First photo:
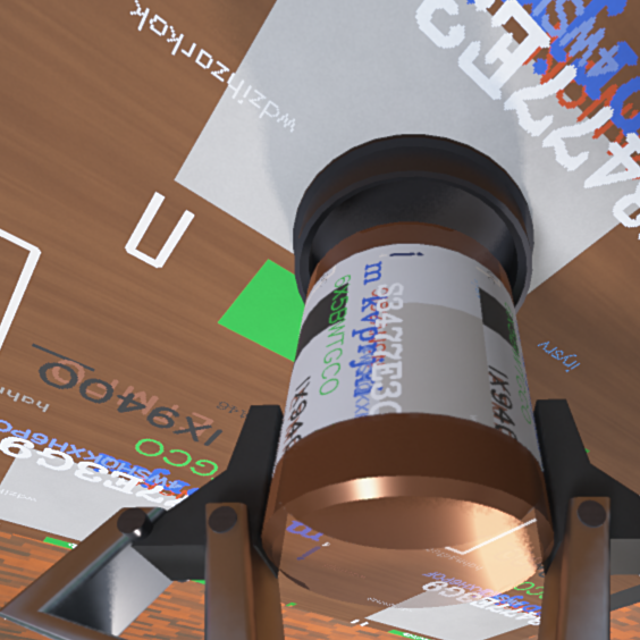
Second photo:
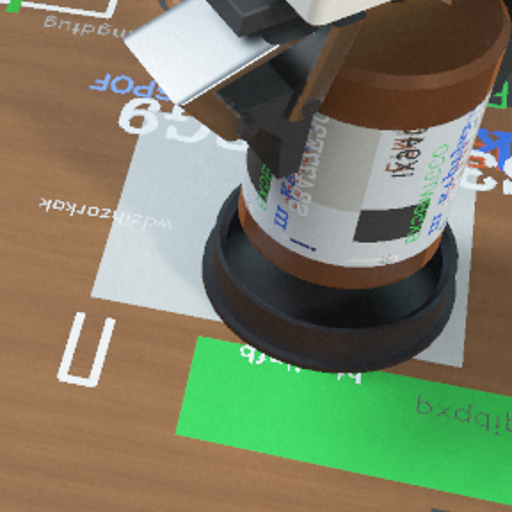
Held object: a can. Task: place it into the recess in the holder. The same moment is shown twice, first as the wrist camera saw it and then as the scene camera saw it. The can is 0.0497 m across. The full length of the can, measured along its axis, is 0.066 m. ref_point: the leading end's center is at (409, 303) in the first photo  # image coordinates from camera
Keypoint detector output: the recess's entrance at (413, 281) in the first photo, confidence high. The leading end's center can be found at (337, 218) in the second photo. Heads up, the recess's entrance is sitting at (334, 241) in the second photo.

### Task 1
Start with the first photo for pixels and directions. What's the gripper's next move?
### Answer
It's lined up and straight, so slide it straight in.
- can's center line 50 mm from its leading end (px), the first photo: (408, 480)
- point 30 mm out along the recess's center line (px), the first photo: (413, 366)
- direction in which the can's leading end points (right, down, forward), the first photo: [0.00, -0.76, 0.66]
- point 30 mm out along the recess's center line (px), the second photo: (356, 155)
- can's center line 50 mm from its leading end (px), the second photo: (377, 63)
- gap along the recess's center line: 8.8 mm
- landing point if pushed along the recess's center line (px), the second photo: (331, 242)
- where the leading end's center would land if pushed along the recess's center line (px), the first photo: (409, 281)

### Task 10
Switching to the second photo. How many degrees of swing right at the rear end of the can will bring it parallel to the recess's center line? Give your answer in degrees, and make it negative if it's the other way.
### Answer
0

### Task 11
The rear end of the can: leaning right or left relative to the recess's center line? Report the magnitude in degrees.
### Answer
0°
